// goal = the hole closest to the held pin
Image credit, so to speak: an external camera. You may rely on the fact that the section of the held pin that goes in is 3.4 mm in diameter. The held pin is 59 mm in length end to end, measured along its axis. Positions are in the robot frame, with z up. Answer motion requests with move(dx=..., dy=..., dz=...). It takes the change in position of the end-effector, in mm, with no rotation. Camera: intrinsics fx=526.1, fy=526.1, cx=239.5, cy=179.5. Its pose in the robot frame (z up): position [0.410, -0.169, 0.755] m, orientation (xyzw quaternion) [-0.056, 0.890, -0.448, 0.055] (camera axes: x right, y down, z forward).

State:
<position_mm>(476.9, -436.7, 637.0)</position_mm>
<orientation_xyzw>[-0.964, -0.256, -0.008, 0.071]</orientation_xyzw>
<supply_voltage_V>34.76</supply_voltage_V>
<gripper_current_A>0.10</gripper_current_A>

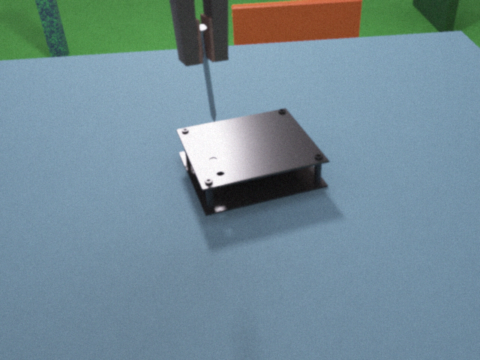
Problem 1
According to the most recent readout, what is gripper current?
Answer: 0.10 A
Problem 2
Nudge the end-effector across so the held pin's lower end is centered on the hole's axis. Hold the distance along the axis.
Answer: move(dx=-0.8, dy=-0.4, dz=0.0)
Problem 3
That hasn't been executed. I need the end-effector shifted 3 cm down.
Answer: move(dx=0.0, dy=0.0, dz=-30.0)
